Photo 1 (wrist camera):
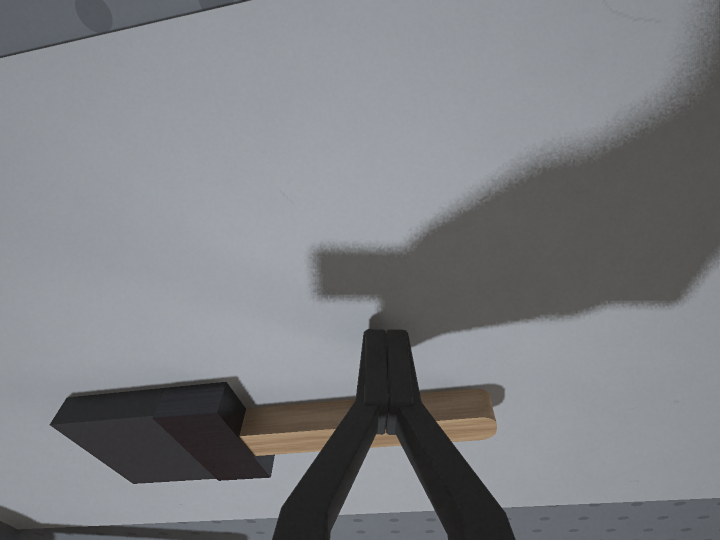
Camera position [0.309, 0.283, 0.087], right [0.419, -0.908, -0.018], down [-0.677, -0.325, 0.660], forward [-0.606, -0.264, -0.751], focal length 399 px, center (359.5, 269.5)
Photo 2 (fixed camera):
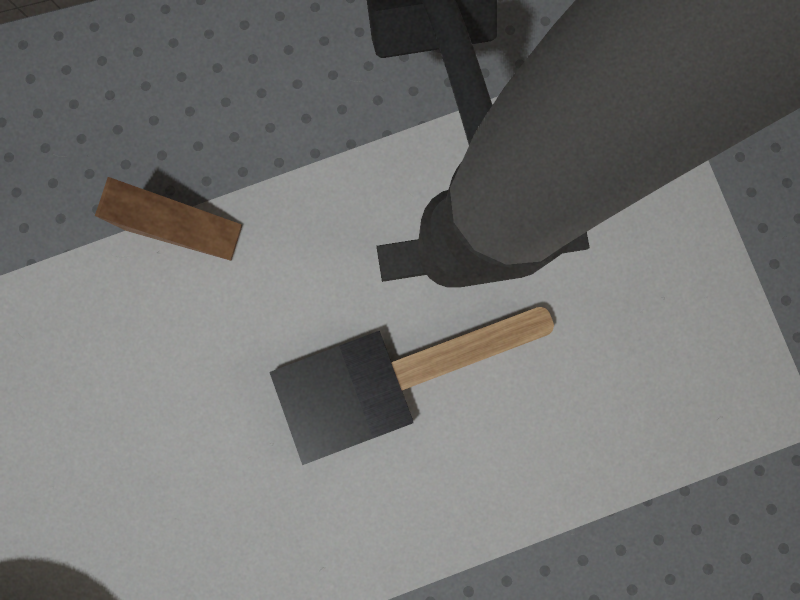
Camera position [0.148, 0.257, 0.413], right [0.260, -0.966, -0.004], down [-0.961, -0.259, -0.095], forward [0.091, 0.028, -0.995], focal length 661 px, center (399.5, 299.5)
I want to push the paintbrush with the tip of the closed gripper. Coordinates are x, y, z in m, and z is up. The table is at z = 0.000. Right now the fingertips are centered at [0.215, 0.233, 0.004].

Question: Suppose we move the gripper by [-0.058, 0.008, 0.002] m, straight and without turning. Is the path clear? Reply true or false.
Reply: false

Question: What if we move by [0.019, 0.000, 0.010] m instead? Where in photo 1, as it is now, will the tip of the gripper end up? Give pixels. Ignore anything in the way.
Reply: [416, 337]

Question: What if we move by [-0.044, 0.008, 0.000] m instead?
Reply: [315, 403]

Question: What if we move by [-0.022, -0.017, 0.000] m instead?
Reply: [400, 390]

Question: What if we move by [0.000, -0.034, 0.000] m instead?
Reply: [469, 372]
